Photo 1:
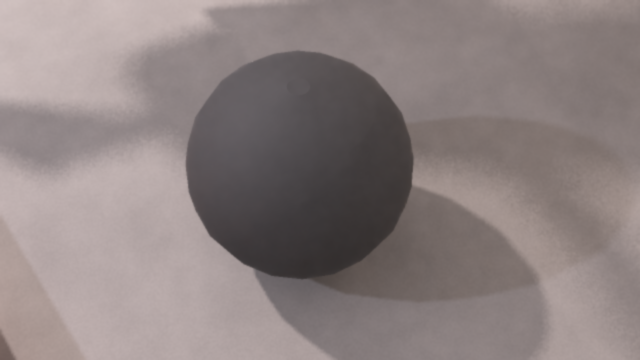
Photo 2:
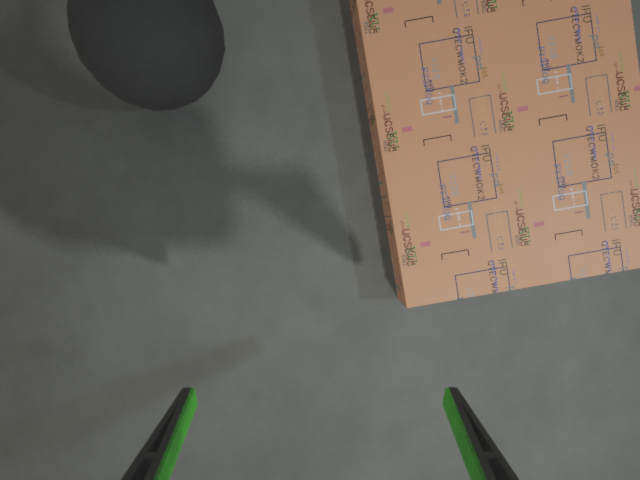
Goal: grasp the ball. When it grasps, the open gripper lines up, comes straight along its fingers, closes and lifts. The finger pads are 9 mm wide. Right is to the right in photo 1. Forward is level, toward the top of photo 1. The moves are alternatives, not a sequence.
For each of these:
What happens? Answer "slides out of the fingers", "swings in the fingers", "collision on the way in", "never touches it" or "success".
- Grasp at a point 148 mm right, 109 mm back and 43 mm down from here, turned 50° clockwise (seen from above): success
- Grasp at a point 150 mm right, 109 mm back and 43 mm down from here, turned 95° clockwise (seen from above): success
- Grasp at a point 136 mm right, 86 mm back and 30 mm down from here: slides out of the fingers
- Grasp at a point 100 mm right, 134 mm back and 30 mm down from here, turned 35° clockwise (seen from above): collision on the way in
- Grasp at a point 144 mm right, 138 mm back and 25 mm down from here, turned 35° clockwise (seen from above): slides out of the fingers
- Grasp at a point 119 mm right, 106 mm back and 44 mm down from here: collision on the way in
